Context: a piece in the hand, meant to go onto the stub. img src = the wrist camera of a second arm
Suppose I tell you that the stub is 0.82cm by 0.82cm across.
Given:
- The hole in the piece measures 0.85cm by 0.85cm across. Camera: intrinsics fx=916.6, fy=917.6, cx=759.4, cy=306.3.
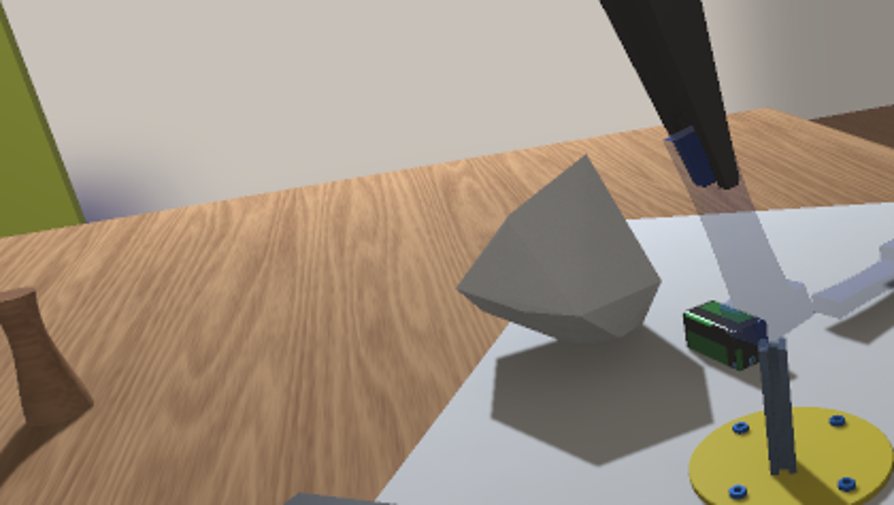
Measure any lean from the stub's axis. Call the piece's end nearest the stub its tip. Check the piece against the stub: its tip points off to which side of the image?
Right
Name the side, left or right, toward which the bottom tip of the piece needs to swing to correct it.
left
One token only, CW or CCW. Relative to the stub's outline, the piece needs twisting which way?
CW
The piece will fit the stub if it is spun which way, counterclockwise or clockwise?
clockwise
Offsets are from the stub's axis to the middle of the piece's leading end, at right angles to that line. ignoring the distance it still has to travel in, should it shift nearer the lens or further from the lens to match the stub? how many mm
further from the lens, 4 mm
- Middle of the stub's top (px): [772, 344]
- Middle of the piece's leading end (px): [772, 324]
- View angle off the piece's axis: 66°
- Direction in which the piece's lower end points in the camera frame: [0.35, 0.85, 0.39]
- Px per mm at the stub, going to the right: 3.4
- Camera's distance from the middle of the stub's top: 27.2 cm
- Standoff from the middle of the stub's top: 8 mm
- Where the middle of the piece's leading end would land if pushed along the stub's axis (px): [774, 349]
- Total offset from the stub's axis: 4 mm
